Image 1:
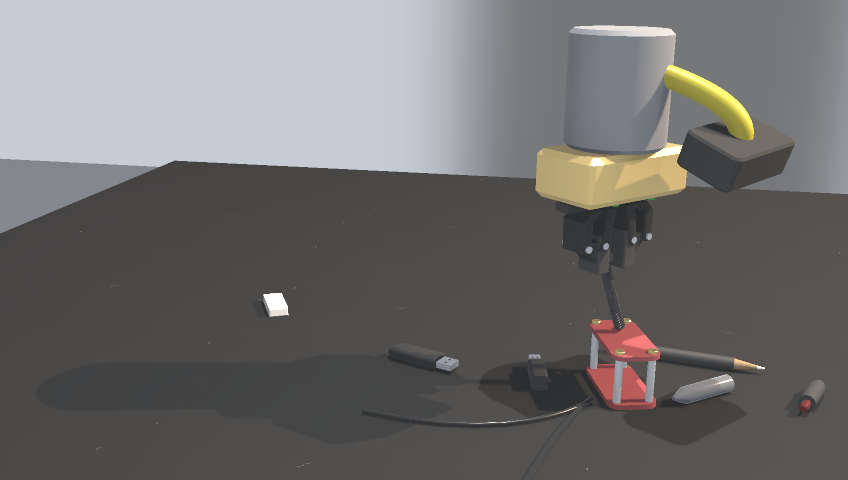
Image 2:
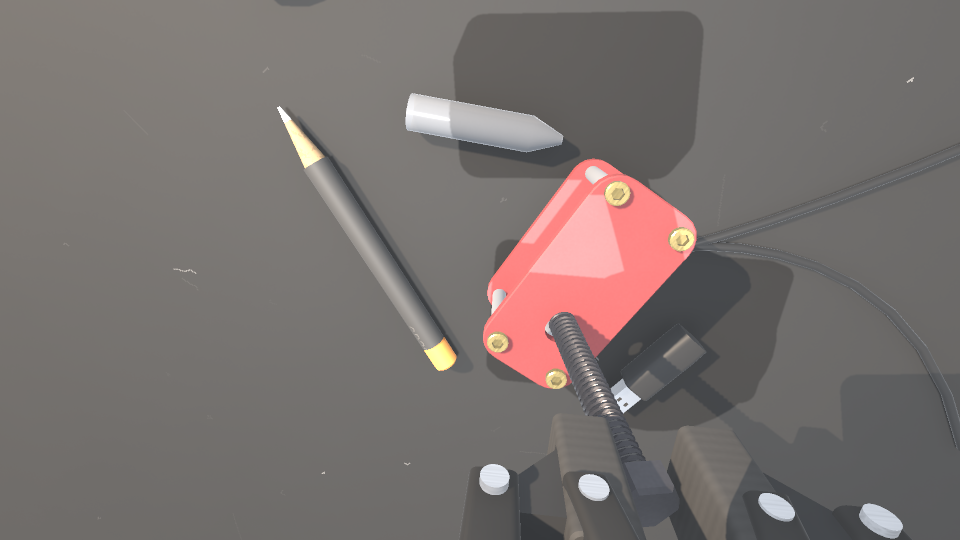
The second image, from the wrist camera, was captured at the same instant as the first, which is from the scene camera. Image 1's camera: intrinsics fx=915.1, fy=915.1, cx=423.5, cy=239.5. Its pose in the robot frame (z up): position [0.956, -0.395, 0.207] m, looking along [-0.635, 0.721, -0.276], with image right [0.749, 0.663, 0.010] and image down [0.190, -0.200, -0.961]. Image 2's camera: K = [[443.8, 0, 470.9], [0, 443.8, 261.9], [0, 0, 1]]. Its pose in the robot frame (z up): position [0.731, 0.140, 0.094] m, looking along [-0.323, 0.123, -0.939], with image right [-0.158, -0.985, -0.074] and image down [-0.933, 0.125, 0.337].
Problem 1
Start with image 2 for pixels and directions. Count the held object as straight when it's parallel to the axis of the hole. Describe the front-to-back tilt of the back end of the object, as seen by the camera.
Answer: Leaning away from the camera
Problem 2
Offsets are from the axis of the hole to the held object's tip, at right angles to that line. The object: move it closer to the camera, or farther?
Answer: Farther
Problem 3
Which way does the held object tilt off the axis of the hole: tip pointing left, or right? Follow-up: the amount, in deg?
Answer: Left, 7 degrees
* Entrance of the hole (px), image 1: (614, 329)
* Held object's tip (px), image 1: (619, 327)
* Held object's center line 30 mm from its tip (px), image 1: (610, 287)
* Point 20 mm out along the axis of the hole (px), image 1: (616, 302)
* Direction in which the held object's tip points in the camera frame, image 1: [0.27, 0.94, 0.23]
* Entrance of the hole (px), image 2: (558, 330)
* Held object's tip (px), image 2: (561, 321)
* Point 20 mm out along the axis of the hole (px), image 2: (567, 368)
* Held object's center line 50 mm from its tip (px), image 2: (637, 488)
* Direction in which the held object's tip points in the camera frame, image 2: [-0.12, -0.52, 0.84]
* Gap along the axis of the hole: 2.8 mm
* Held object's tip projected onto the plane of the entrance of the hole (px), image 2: (560, 317)
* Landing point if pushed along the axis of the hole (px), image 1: (619, 331)
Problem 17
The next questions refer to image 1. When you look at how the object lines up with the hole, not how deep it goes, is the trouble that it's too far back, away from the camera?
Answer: No
